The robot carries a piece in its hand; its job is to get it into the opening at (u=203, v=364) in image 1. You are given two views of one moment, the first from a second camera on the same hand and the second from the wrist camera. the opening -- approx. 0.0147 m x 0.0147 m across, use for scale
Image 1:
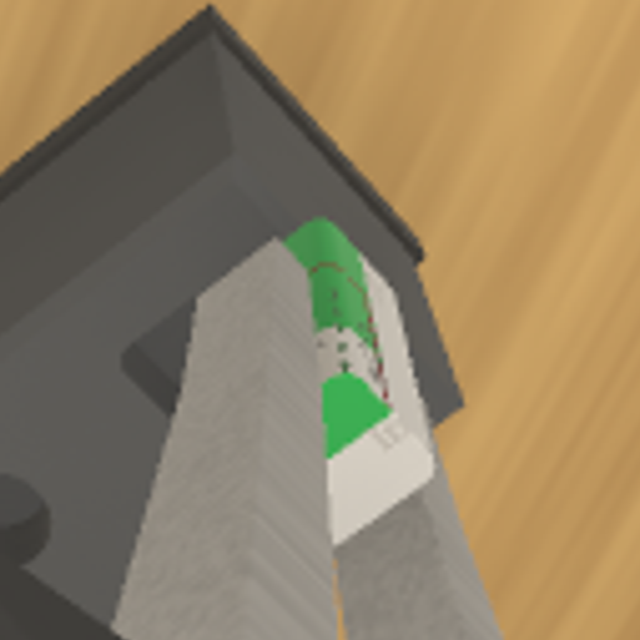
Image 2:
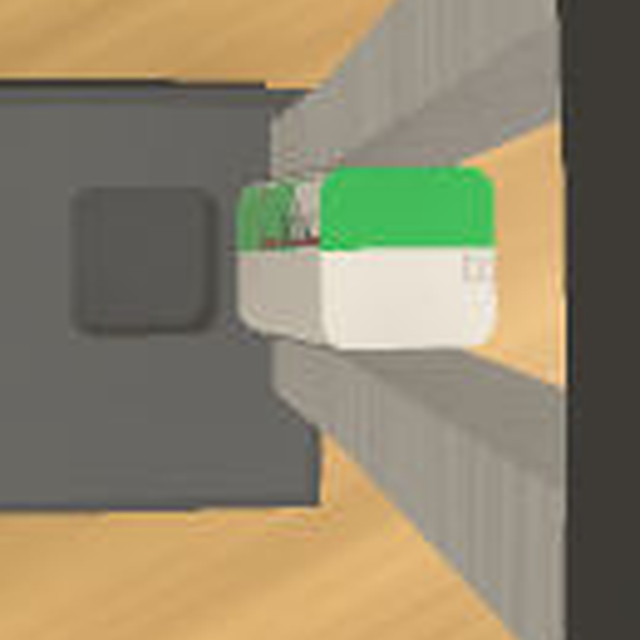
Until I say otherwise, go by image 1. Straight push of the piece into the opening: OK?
Not yet. Swing the piece's rear end 3° right and 4° farther from the camera, pivoting on its tip. Move the piece 13 mm left and 8 mm farther from the camera. Then slide it straight in.
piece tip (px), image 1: (312, 296)
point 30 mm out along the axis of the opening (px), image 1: (221, 521)
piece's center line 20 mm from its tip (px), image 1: (324, 382)
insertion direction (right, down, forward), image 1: [-0.05, -0.42, 0.90]
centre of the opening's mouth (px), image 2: (144, 261)
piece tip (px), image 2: (308, 256)
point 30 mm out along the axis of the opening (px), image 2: (192, 296)
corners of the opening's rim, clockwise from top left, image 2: (70, 187), (219, 186), (218, 335), (70, 337)
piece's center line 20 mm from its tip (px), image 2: (359, 257)
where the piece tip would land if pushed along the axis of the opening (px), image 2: (299, 253)
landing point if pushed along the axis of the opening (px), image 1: (308, 278)

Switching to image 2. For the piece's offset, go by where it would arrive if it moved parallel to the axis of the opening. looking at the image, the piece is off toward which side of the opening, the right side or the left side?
the right side

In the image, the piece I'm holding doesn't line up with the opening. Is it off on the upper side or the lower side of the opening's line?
upper

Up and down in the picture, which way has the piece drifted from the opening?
Up
